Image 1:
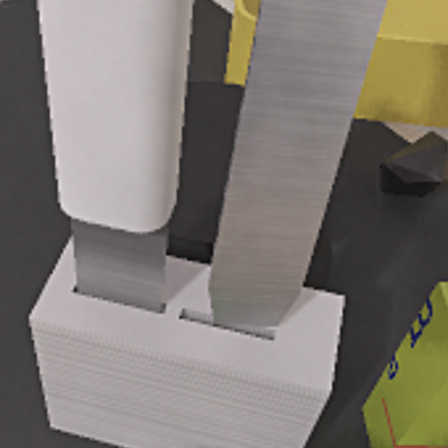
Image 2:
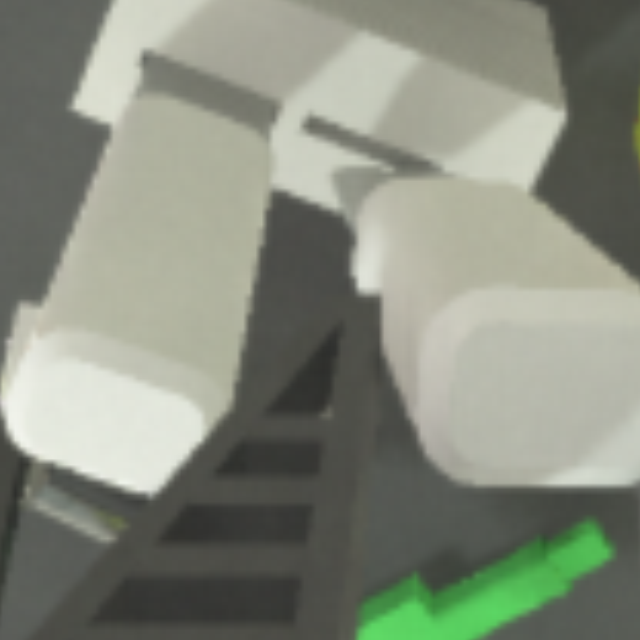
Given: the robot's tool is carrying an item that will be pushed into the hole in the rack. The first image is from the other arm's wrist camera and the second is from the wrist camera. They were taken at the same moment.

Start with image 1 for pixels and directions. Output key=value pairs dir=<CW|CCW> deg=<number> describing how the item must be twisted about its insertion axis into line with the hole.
dir=CW deg=19

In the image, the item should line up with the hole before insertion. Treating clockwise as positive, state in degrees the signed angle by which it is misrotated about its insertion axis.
-19°

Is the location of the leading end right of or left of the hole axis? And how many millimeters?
3.5 mm right

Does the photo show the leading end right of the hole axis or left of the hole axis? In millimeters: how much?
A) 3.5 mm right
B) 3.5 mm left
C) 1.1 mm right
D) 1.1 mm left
A

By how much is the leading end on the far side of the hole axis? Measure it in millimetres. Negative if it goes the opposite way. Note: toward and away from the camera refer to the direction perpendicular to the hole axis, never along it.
-1.0

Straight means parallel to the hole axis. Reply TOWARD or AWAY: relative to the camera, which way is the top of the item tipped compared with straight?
AWAY

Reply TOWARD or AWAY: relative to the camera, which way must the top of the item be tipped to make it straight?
TOWARD
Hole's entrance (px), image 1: (227, 324)
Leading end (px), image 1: (245, 324)
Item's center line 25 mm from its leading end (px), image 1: (274, 203)
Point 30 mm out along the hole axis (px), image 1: (253, 205)
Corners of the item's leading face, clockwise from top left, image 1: (214, 322), (276, 325), (276, 327), (214, 324)
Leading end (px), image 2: (392, 170)
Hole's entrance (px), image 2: (371, 148)
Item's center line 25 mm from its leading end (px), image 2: (412, 197)
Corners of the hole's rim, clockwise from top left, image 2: (307, 112), (442, 165), (433, 183), (299, 131)
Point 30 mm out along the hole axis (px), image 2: (365, 247)
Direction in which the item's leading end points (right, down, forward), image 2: [-0.16, -0.11, 0.98]
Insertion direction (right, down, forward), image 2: [-0.05, -0.39, 0.92]
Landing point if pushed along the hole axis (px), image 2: (392, 163)
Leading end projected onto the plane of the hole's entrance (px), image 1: (243, 331)

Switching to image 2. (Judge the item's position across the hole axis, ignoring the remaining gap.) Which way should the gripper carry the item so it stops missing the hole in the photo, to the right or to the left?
It should carry it to the left.

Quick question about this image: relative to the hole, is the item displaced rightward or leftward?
It's displaced rightward.

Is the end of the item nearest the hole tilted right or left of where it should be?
left

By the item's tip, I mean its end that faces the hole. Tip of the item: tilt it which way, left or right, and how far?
6° to the right
